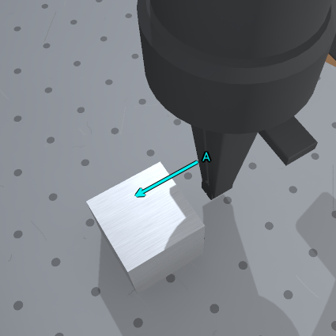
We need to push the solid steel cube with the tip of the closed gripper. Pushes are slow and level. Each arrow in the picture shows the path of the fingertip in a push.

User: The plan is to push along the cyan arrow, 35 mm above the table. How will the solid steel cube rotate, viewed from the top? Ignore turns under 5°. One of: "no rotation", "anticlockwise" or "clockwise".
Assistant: anticlockwise
